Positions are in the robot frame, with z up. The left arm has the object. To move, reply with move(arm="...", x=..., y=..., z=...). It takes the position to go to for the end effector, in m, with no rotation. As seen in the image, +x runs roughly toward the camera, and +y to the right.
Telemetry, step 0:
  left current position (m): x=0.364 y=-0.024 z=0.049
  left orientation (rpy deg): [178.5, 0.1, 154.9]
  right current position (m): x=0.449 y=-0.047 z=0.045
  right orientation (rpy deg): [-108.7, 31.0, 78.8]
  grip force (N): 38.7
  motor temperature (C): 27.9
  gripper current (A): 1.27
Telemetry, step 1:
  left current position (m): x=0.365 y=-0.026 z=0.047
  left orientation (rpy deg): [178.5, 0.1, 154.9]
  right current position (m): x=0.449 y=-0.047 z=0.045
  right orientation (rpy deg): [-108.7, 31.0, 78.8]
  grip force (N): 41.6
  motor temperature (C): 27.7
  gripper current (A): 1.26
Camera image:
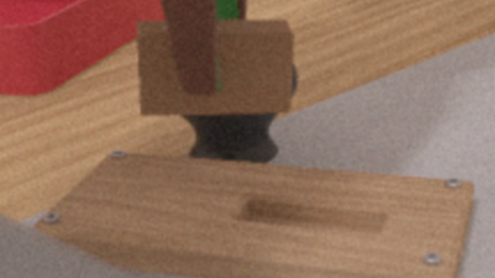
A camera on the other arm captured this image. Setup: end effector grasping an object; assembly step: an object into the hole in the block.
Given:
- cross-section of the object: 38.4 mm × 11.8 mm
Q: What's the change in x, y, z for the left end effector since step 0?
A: x=0.001 y=-0.002 z=-0.002
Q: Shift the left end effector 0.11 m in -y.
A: move(arm="left", x=0.365, y=-0.136, z=0.047)
